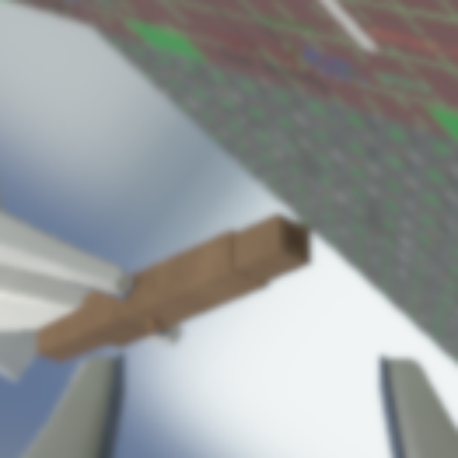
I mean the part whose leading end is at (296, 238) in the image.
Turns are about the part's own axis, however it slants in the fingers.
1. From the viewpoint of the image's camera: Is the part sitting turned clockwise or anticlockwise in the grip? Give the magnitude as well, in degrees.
Anticlockwise, 18°
